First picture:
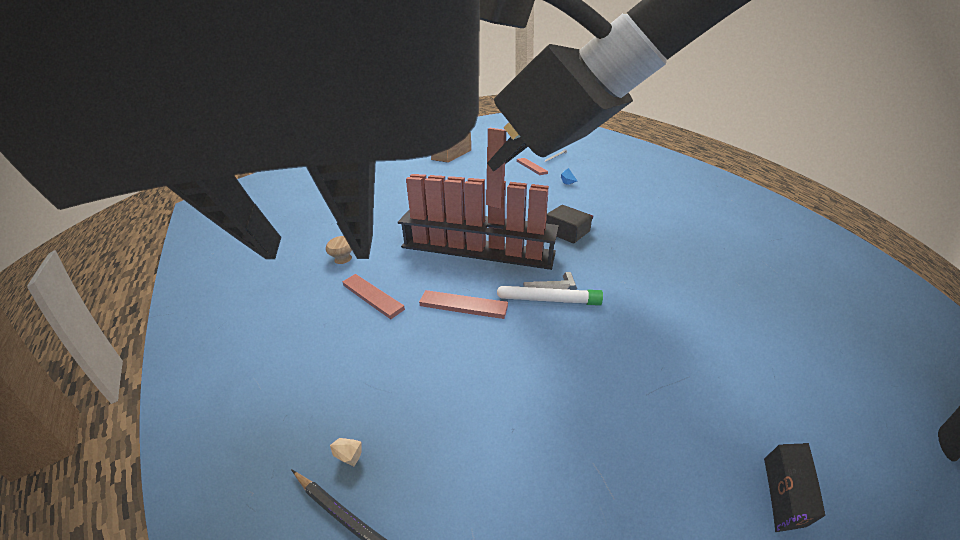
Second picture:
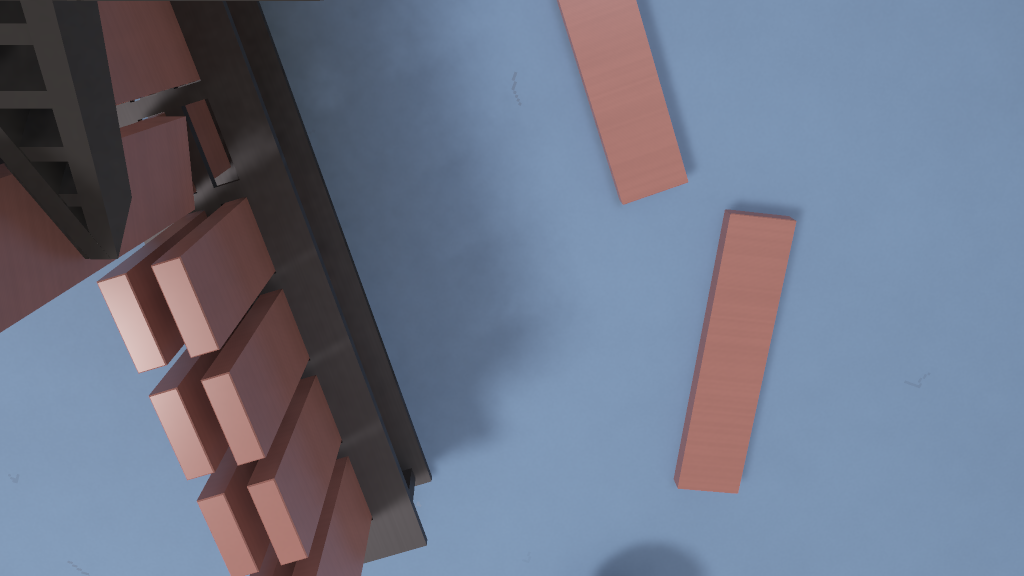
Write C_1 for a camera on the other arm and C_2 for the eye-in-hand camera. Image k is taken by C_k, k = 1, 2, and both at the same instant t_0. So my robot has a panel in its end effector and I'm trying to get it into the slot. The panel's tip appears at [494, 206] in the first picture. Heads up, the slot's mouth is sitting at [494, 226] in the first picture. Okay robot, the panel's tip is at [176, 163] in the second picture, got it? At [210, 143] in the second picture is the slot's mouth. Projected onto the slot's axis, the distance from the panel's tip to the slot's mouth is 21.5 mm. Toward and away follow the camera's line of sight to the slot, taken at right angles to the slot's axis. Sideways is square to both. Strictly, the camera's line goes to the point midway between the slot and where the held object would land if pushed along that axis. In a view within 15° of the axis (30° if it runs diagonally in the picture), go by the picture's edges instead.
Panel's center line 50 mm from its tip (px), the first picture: [496, 152]
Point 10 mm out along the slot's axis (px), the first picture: [494, 217]
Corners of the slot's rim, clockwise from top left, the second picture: [181, 106], [207, 98], [239, 180], [213, 188]
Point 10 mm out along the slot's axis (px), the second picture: [195, 152]
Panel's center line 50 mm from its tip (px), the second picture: [22, 234]
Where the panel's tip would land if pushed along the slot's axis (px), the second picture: [210, 144]
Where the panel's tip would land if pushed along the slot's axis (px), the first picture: [494, 226]

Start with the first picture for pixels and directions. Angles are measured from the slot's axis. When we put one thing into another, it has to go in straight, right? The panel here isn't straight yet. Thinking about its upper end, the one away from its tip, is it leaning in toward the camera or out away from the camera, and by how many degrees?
Out away from the camera, 2 degrees.

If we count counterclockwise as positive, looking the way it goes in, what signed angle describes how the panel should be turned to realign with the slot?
17°

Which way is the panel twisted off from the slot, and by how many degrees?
Clockwise, 17°

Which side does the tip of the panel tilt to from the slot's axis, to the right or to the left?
Left

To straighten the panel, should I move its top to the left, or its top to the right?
Top to the left
